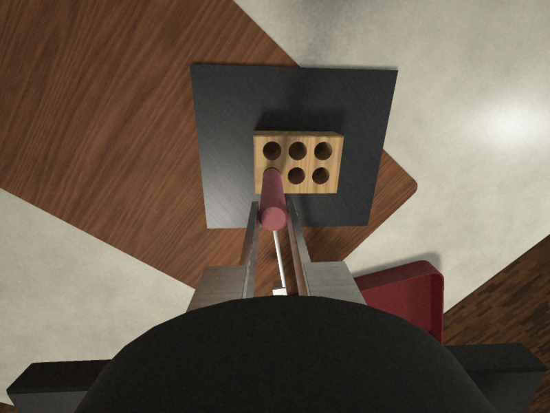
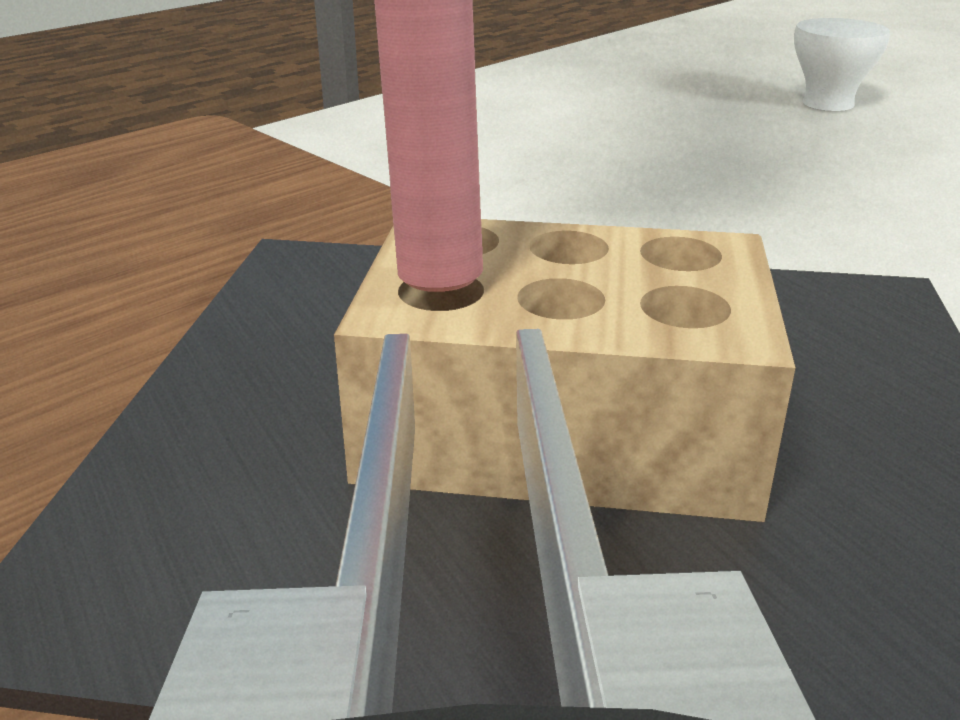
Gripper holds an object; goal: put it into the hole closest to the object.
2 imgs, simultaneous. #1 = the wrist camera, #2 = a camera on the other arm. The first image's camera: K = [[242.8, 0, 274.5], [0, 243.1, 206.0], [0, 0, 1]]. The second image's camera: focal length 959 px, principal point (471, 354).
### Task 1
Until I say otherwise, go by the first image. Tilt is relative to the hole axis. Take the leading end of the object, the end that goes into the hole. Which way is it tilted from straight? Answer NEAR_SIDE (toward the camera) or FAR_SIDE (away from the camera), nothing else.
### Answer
FAR_SIDE

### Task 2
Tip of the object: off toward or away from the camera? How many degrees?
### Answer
Away, 4°

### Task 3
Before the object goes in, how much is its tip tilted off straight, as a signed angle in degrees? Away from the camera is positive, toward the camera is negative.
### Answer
+4°

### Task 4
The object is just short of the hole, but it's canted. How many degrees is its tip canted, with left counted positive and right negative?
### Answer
-2°

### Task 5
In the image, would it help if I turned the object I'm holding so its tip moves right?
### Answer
No

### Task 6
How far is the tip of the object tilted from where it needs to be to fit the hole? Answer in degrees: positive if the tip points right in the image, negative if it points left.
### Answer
+2°
